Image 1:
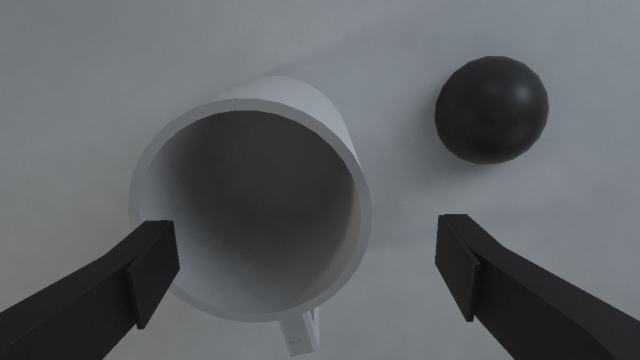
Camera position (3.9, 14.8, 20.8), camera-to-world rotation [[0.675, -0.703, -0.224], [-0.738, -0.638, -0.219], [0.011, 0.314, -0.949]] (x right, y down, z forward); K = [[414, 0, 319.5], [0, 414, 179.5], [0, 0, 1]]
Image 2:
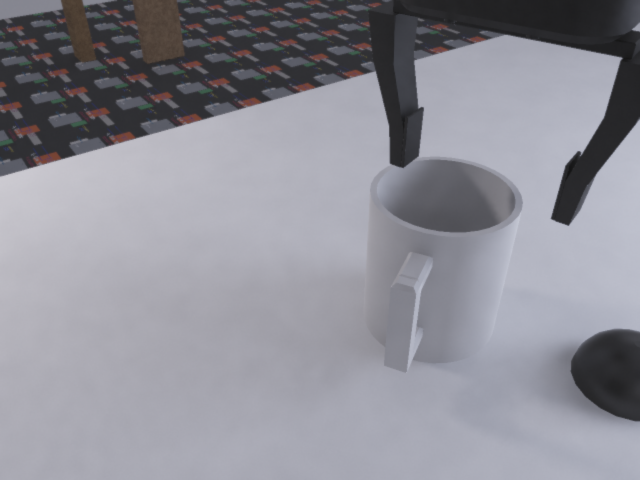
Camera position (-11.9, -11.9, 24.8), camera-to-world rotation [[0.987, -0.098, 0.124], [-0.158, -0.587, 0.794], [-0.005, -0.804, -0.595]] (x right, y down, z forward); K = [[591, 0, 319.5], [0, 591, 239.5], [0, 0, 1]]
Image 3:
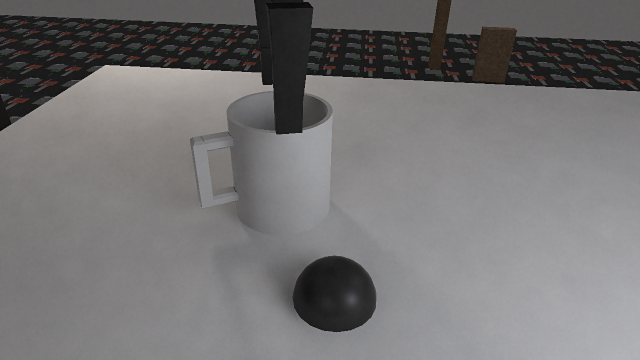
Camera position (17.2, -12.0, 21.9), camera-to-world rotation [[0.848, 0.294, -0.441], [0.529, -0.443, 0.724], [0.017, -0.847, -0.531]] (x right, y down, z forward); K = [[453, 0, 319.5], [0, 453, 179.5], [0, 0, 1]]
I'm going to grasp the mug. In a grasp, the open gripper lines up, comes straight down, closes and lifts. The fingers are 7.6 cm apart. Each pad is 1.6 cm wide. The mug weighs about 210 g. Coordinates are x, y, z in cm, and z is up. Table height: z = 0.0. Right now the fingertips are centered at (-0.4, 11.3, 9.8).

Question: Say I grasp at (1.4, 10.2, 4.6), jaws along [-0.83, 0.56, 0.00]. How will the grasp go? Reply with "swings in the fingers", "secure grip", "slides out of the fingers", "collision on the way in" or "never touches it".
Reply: secure grip
